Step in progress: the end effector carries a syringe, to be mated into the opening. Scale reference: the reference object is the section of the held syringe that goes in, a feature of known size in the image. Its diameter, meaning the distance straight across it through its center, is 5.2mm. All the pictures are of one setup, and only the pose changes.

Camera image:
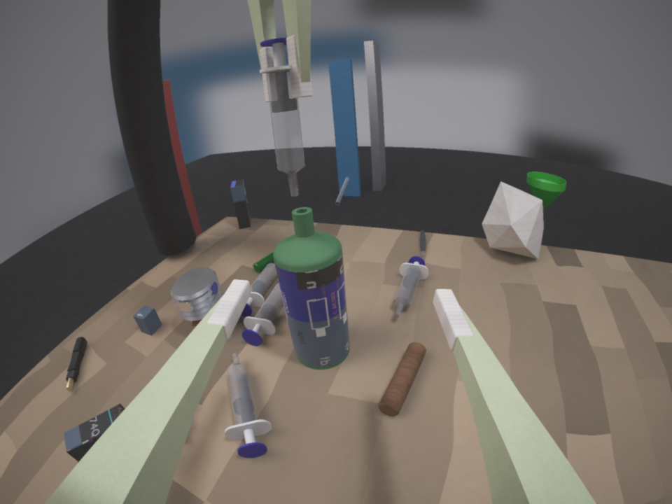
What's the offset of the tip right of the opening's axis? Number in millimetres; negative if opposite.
-2.7
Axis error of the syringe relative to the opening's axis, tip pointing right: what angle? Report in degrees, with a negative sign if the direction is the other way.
0
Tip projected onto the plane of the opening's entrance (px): (297, 212)
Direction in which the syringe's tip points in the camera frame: [0.07, 0.86, 0.51]

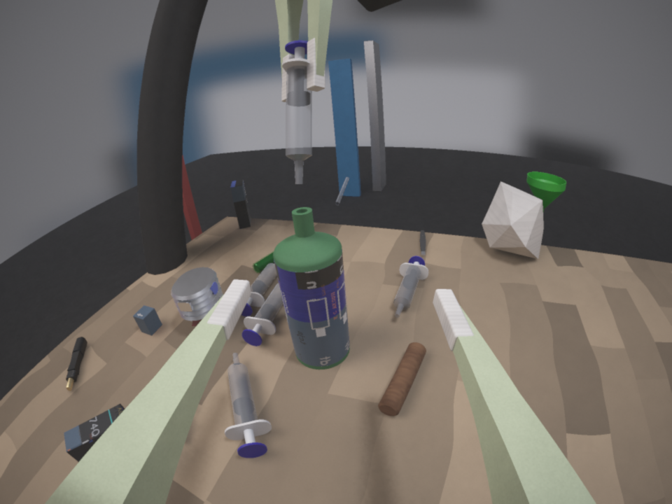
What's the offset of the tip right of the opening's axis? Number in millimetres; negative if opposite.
0.5
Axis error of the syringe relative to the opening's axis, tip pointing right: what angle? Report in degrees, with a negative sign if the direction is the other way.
-7
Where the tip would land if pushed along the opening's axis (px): (302, 209)
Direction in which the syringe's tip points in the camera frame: [0.01, 0.98, 0.19]

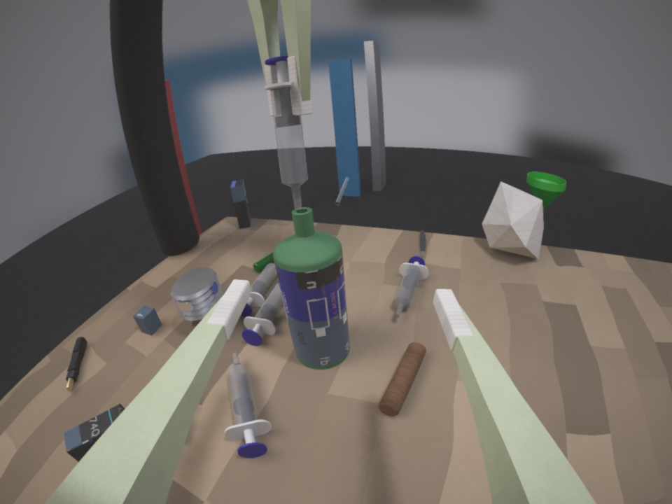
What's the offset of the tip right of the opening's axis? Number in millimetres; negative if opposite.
-1.8
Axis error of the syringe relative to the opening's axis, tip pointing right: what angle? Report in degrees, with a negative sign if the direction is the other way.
0
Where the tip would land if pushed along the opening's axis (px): (298, 211)
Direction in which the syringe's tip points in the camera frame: [0.08, 0.90, 0.43]

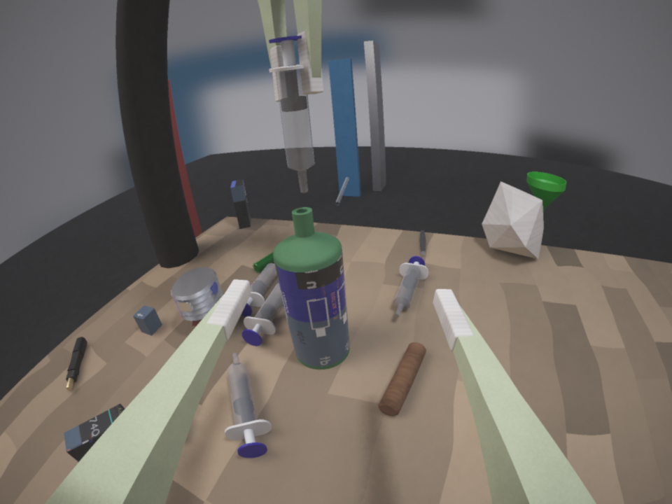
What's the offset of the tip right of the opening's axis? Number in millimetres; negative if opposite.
2.9
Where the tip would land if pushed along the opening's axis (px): (306, 209)
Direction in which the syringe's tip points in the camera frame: [0.06, 0.80, 0.59]

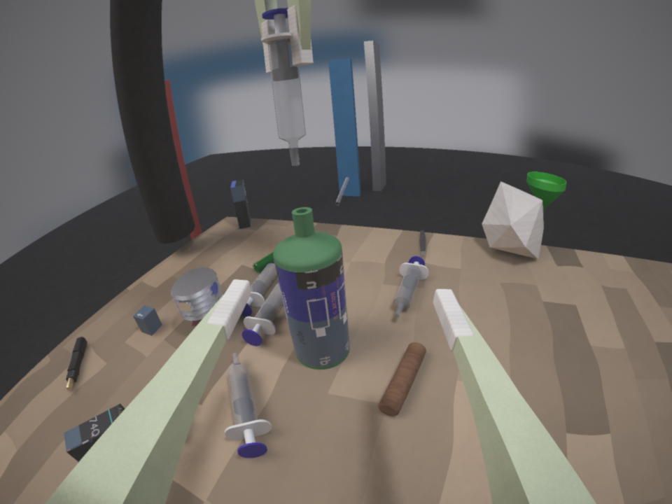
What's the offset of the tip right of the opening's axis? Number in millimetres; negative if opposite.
0.0
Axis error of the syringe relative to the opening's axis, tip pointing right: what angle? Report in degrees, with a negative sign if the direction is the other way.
0
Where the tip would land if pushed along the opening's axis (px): (301, 211)
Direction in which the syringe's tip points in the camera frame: [0.08, 0.87, 0.49]
